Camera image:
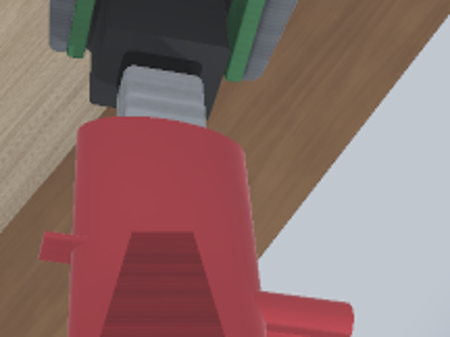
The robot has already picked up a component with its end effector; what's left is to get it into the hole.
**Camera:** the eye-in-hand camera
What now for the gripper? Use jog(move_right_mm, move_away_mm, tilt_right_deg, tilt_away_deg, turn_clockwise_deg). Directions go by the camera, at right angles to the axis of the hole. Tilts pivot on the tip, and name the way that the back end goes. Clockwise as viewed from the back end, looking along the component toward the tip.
jog(0.0, 0.0, 0, 0, 0)
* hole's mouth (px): x=158, y=76
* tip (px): x=159, y=89
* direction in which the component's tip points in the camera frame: [-0.03, -0.65, 0.76]
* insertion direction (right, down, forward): [-0.03, -0.65, 0.76]
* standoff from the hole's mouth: 2.8 mm
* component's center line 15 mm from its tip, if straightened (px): x=162, y=166
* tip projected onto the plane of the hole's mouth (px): x=158, y=76
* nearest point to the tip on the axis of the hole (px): x=159, y=89
